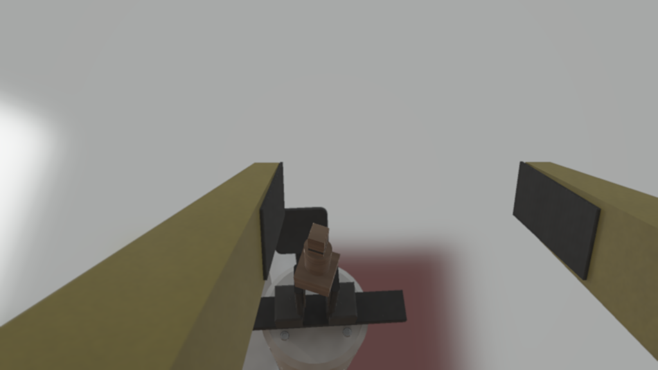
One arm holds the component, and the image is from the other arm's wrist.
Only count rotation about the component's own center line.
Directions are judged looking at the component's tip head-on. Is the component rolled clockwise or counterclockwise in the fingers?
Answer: clockwise

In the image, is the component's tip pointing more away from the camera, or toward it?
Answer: toward

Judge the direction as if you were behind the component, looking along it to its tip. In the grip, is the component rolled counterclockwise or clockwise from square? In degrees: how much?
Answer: counterclockwise, 21 deg

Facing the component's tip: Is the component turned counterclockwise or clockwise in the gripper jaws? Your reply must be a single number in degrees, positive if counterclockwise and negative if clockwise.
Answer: -21
